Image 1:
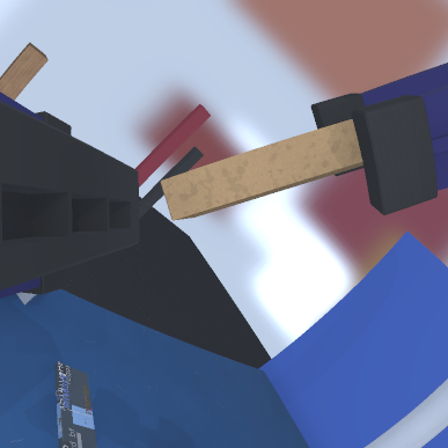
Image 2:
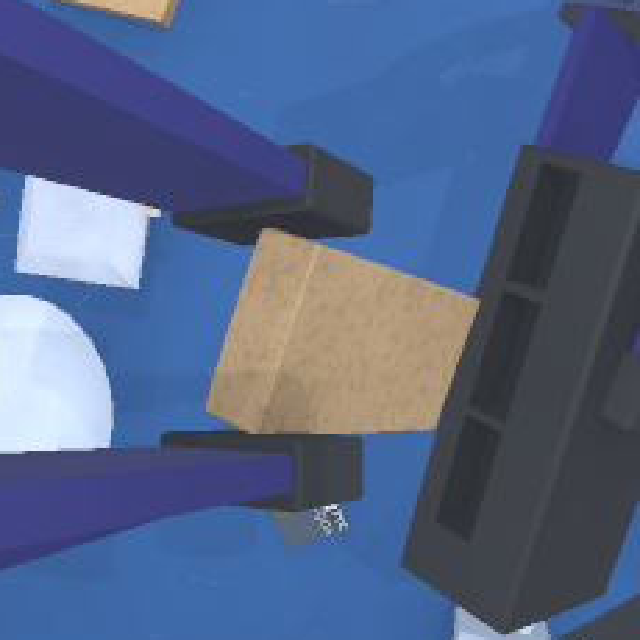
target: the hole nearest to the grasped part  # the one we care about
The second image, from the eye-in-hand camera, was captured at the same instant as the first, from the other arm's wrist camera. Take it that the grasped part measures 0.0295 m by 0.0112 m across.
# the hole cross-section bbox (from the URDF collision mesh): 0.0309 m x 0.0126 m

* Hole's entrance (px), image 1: x=91, y=214
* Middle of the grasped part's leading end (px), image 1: x=178, y=201
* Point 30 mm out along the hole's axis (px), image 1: x=182, y=213
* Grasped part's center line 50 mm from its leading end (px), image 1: x=332, y=153
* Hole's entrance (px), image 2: x=503, y=356
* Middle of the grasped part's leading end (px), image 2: x=435, y=356
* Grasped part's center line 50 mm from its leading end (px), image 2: x=307, y=337
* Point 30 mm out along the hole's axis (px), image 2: x=421, y=350
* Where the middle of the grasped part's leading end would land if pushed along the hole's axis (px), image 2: x=514, y=361
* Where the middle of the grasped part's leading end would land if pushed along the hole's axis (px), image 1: x=91, y=204
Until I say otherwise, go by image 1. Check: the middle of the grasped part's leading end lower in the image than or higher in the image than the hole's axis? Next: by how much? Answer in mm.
Higher, 3 mm
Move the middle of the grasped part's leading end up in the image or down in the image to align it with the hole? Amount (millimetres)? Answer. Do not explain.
Down, 3 mm
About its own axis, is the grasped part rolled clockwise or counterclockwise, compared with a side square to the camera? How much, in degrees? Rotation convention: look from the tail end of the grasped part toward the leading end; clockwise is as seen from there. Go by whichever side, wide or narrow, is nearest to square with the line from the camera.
Clockwise, 5 degrees
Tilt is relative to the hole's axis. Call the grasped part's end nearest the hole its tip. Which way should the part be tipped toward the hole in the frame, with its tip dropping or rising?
rising
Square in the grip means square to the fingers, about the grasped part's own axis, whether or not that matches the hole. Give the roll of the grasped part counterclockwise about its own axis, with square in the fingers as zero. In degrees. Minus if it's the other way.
-20
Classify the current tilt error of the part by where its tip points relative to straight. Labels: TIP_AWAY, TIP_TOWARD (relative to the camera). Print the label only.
TIP_AWAY
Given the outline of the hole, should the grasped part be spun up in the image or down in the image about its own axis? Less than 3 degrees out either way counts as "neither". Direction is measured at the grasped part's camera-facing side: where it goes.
neither
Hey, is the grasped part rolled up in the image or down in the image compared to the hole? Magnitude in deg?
0 degrees
